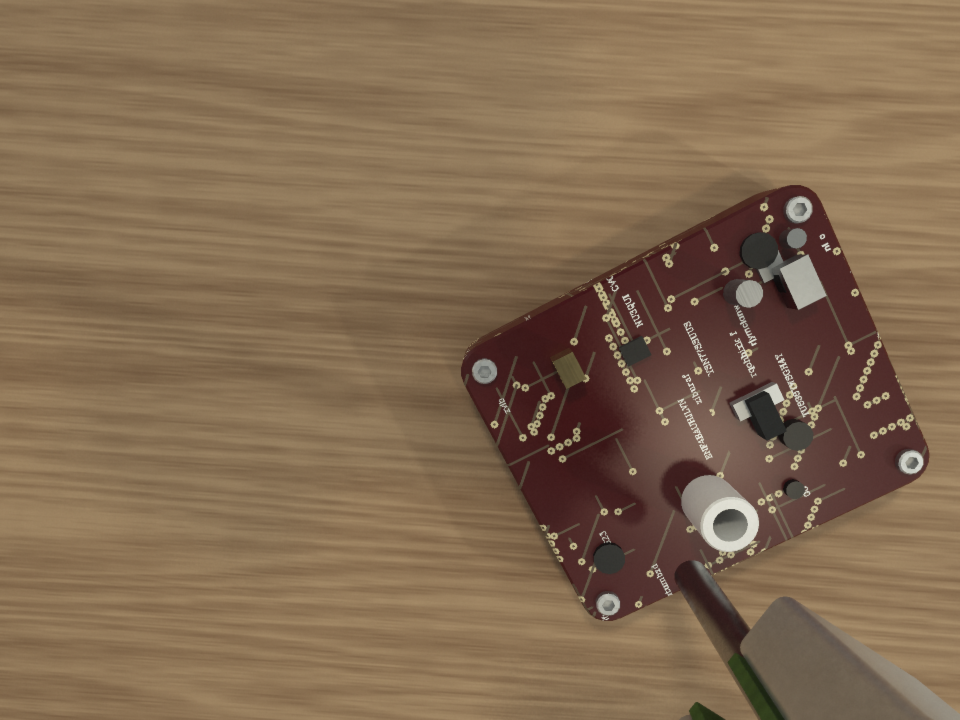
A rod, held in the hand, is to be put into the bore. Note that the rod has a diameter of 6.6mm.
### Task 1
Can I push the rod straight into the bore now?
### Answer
Not yet. Move the rod 9.5 mm right and 7.8 mm toward the top of the picture. Then push it straight in.
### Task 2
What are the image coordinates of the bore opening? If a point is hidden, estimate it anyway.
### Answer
(730, 525)
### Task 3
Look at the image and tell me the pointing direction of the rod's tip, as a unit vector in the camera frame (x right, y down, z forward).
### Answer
[0.01, -0.16, 0.99]
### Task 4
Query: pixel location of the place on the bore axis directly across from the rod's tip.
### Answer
(742, 538)
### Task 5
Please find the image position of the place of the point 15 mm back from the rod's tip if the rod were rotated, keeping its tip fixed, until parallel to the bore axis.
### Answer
(717, 617)
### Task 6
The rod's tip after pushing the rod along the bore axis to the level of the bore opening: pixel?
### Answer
(681, 561)
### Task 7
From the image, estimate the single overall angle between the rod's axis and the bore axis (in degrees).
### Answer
1
